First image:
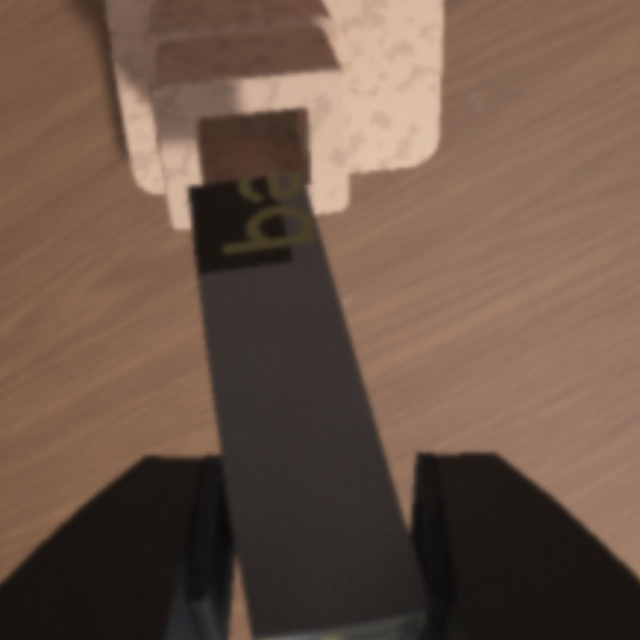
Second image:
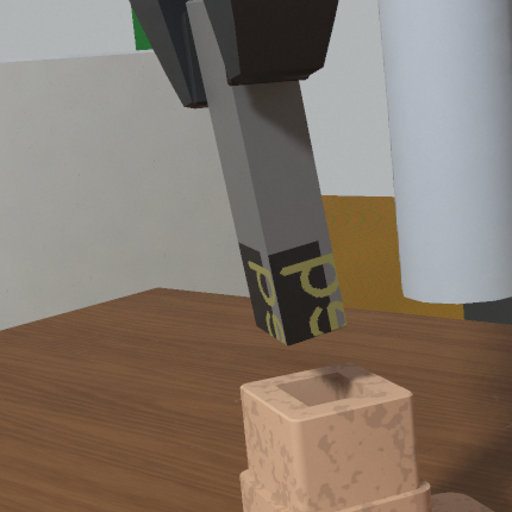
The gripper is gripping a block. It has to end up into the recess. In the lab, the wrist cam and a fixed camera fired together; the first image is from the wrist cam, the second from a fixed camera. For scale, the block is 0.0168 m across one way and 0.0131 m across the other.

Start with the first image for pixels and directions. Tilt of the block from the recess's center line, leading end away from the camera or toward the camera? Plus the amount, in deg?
toward, 8 deg

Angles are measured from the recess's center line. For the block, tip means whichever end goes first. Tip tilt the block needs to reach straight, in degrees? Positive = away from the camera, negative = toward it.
+8°

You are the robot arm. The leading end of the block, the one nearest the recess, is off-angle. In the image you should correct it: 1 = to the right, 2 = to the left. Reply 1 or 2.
1

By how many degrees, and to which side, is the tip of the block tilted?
2° to the left

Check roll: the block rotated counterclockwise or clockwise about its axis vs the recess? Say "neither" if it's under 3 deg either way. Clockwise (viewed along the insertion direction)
neither

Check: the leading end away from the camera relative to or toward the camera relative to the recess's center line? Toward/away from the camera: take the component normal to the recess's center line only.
away

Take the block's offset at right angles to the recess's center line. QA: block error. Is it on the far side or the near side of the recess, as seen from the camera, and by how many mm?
Far side, 2.7 mm
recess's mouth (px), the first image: (254, 152)
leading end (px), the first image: (247, 212)
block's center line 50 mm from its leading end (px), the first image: (308, 506)
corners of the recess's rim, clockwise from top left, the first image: (193, 119), (308, 106), (312, 184), (203, 197)
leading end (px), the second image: (301, 327)
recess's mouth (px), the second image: (323, 388)
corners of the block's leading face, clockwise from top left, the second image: (256, 328), (313, 309), (347, 327), (287, 347)
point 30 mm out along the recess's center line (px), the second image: (310, 243)
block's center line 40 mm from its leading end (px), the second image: (260, 134)
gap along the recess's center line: 12.9 mm
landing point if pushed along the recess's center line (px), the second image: (306, 388)
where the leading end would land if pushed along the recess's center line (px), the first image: (241, 169)

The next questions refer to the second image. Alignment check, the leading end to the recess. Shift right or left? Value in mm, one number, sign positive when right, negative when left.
3.5

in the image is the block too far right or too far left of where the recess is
too far left
